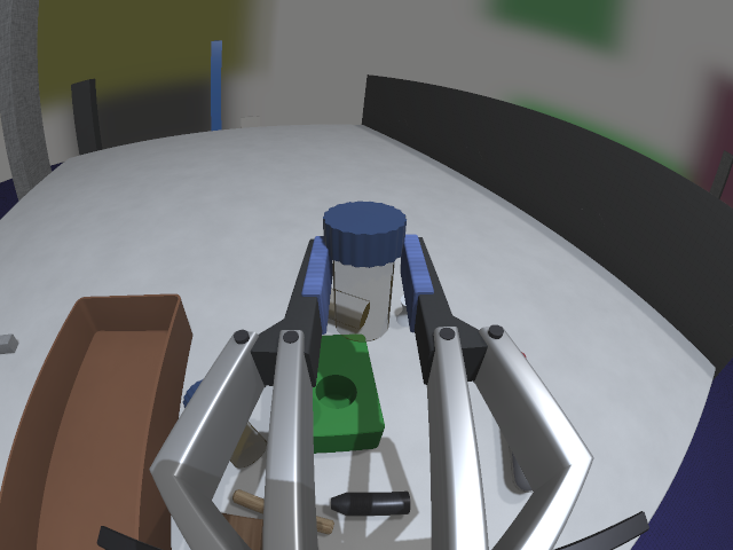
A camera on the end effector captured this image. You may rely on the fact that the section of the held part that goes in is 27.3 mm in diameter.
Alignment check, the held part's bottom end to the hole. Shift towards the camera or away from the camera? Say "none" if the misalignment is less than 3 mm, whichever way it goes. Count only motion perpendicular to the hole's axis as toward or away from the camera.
away
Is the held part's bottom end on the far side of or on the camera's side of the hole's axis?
camera's side
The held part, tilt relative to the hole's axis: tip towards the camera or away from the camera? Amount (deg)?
2° towards
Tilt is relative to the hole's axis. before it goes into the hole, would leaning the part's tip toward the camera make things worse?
yes
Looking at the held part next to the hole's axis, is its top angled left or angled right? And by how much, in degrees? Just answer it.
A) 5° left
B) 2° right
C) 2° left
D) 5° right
A
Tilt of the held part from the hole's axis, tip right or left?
right
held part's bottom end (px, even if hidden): [362, 324]
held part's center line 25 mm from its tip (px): [363, 284]
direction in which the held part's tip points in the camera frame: [-0.03, 0.84, 0.55]
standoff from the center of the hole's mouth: 69.9 mm
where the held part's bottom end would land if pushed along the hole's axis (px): [351, 397]
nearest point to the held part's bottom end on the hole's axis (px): [341, 316]
